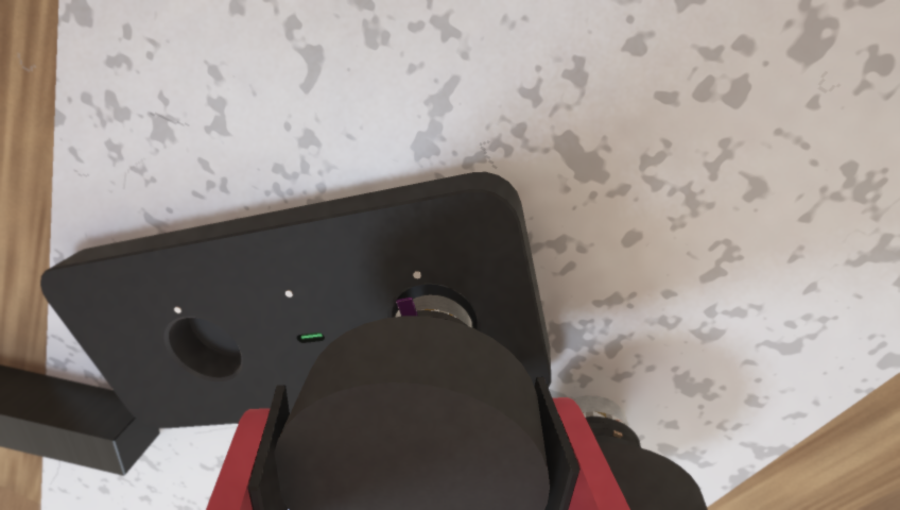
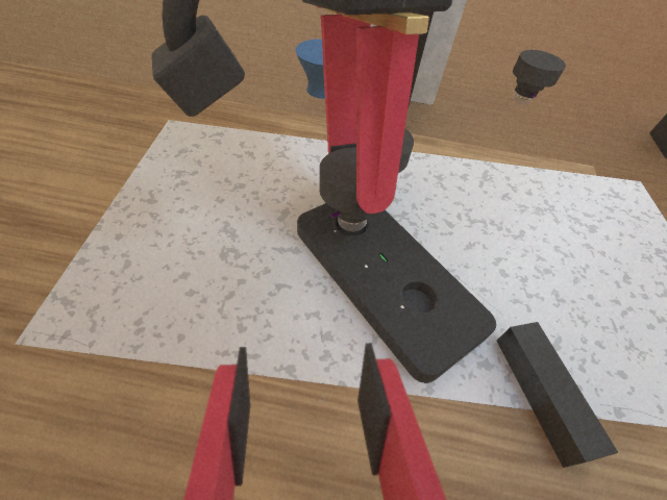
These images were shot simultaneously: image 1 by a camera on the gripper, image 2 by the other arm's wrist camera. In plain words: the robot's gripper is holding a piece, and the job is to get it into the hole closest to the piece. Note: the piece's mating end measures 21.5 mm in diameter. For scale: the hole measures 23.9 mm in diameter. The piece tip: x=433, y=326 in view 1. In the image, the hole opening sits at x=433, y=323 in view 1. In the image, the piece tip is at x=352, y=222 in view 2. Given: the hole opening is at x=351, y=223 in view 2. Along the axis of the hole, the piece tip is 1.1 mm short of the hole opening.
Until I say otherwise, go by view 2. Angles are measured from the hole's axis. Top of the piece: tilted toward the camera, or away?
Away

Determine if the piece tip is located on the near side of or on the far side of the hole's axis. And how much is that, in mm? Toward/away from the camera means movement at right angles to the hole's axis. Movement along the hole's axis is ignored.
far side, 0.3 mm

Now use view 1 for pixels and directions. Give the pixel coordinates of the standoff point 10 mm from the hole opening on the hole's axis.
x=426, y=347

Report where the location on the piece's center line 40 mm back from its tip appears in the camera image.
x=415, y=448

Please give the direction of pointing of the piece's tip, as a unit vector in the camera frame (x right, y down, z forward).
[0.06, -0.46, 0.88]

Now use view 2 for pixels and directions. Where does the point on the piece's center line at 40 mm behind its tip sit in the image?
x=356, y=178

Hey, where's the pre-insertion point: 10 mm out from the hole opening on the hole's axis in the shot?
x=353, y=214

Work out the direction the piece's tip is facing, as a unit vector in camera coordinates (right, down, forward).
[-0.03, 0.68, 0.73]

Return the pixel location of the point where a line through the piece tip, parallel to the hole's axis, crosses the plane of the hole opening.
x=352, y=223

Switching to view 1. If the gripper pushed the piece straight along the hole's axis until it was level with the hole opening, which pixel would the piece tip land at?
x=434, y=324

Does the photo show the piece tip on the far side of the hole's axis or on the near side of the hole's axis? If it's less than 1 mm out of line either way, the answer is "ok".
ok

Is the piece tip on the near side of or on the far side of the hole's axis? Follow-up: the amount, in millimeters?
far side, 0.3 mm
